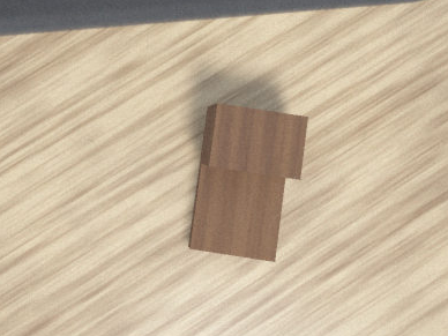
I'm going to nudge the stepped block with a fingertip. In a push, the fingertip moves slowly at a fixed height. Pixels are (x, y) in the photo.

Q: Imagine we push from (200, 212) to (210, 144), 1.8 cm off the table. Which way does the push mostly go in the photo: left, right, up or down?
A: up

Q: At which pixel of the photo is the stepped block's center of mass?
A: (247, 159)

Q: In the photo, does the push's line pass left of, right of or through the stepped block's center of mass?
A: Left of it

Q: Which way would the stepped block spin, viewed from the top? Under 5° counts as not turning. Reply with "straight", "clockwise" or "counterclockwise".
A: clockwise
